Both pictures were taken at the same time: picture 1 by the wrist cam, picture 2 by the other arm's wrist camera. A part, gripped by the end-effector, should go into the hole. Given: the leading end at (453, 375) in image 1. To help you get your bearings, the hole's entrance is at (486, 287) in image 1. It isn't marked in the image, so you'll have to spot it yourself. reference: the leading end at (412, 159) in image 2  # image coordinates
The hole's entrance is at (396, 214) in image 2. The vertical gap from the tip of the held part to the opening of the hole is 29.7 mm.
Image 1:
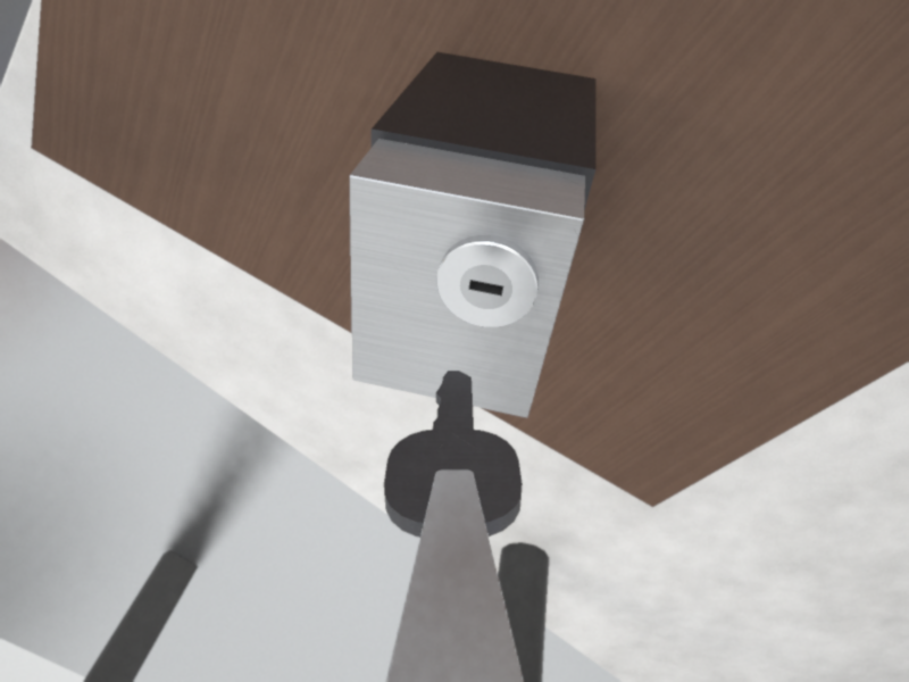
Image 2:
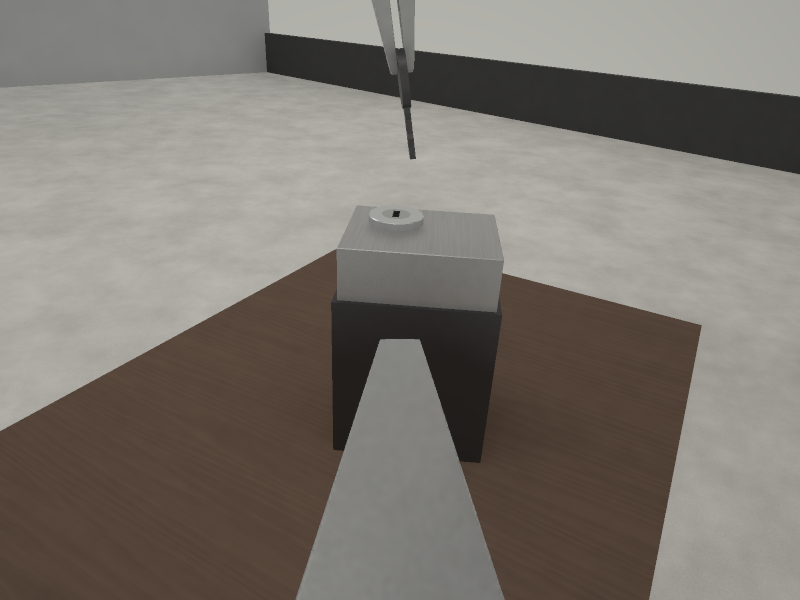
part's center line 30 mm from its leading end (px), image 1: (453, 455)
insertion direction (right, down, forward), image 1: [0.19, -0.63, 0.76]
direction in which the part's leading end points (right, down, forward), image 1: [0.00, -0.50, 0.87]
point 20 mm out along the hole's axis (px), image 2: (397, 176)
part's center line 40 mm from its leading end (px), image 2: (402, 71)
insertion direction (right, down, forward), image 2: [-0.04, 0.88, 0.47]
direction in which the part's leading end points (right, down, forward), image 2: [0.13, 0.95, 0.30]
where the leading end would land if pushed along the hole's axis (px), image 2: (409, 216)
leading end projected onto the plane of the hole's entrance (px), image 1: (472, 306)
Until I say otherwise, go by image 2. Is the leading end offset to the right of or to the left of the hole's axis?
right
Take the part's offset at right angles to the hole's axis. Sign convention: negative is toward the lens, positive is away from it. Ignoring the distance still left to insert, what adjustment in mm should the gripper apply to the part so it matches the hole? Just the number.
3
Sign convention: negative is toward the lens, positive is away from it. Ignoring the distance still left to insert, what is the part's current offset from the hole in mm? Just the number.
-3
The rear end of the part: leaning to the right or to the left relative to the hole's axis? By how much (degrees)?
left, 10.3°
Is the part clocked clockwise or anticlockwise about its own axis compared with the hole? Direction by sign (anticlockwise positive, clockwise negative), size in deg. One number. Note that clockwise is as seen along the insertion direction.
7.1
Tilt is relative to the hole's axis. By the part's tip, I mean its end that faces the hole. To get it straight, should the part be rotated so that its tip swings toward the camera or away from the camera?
Away from the camera
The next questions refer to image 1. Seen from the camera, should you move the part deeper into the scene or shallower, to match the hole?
Shallower
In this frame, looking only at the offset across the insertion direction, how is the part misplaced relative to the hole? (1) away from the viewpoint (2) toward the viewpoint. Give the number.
1
